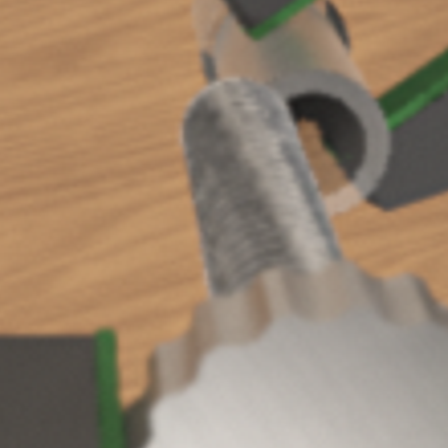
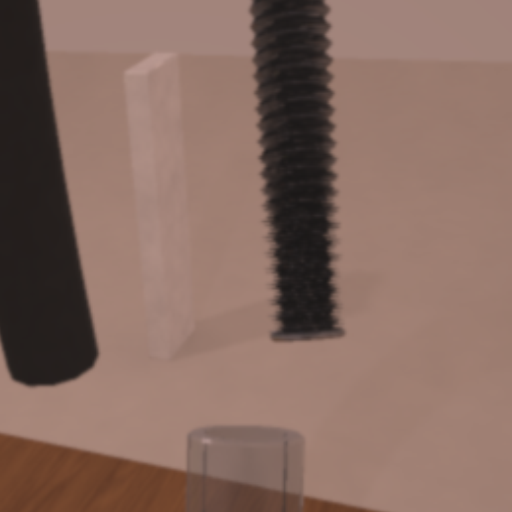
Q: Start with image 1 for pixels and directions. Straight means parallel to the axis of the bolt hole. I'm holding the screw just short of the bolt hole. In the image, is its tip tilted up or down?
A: Up
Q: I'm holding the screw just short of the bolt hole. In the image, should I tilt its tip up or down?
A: Down
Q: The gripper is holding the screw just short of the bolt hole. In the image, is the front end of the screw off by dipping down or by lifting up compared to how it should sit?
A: up
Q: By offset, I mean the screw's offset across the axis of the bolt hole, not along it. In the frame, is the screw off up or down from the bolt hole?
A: up
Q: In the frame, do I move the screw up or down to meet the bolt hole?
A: down
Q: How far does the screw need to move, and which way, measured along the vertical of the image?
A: 4 mm toward the bottom
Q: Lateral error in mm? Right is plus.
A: -8 mm
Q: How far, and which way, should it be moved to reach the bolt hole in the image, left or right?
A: 8 mm right
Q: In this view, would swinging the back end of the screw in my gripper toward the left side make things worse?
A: No
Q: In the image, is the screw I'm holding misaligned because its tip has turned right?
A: No
